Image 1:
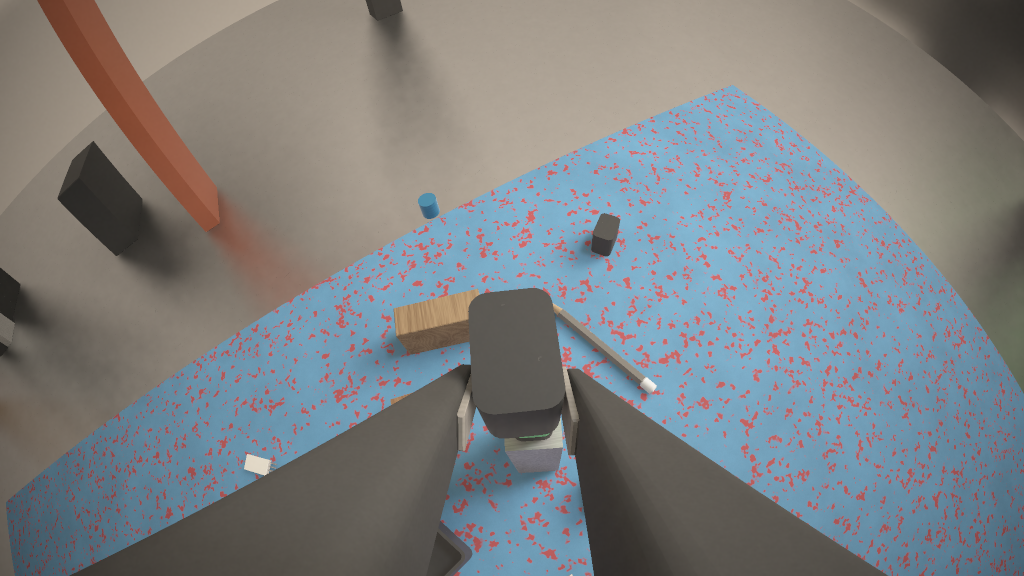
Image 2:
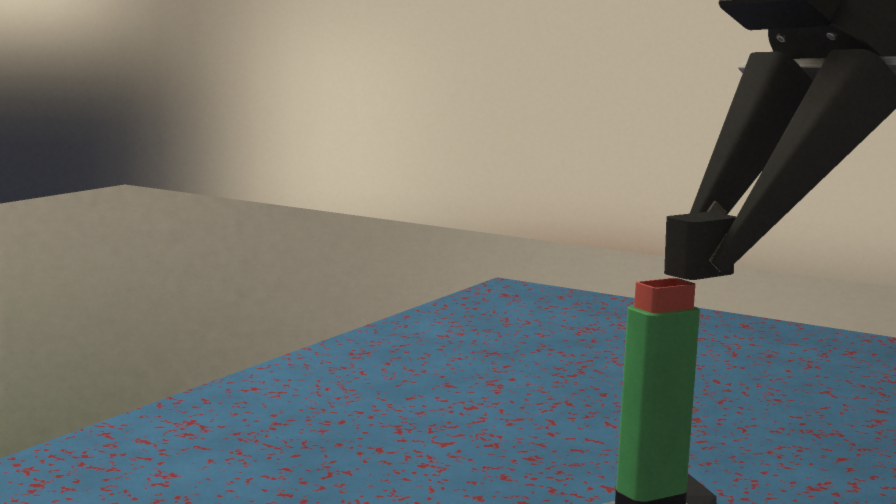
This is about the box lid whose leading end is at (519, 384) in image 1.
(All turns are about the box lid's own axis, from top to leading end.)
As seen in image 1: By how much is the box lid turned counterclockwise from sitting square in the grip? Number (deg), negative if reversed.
8
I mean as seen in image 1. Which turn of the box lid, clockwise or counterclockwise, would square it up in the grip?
clockwise
